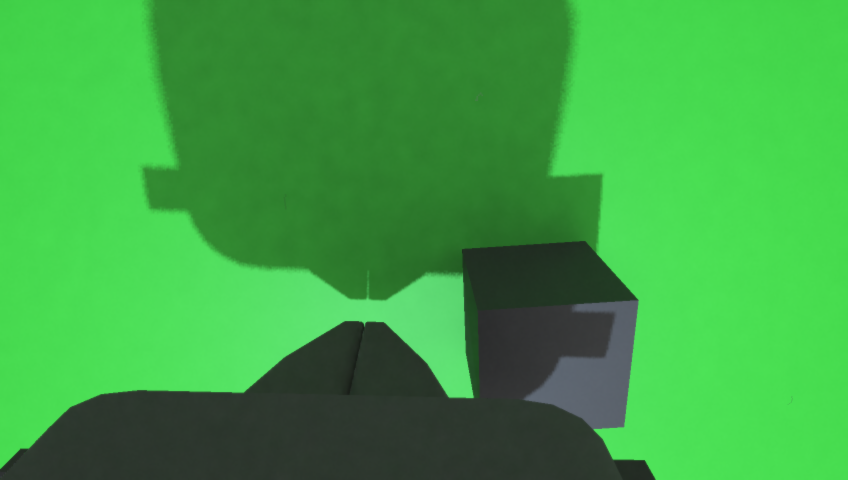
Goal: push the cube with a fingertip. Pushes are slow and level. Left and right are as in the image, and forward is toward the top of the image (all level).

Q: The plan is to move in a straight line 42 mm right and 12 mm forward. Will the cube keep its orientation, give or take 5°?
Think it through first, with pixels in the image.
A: The push goes from (364, 331) to (520, 289).
In the image, it goes mostly right.
The center of mass is at (536, 331). Projected to the push's height, it's at (532, 320).
The push's line passes above the center of mass.
Pushing right, above the center of mass, turns it clockwise.
Answer: No.
